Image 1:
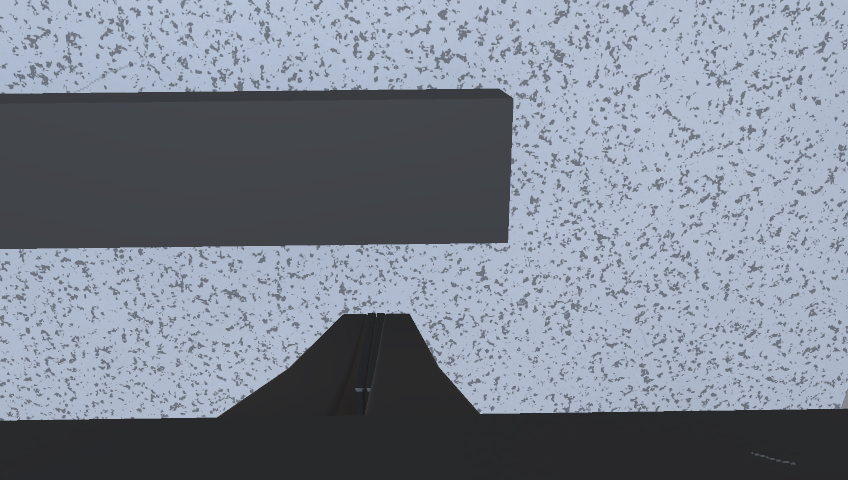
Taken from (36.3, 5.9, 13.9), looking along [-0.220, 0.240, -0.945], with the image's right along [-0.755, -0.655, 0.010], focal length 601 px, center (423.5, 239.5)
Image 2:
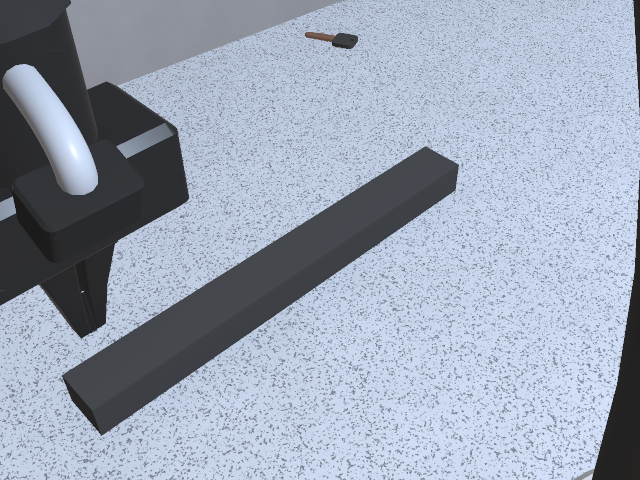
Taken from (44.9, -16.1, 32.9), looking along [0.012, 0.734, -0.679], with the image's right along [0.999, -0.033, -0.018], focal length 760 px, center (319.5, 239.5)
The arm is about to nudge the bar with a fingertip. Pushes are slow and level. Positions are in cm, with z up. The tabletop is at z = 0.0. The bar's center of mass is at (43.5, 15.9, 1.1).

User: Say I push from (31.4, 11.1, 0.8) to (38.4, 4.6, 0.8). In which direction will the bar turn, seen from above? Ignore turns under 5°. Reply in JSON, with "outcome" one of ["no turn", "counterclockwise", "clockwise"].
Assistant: {"outcome": "counterclockwise"}
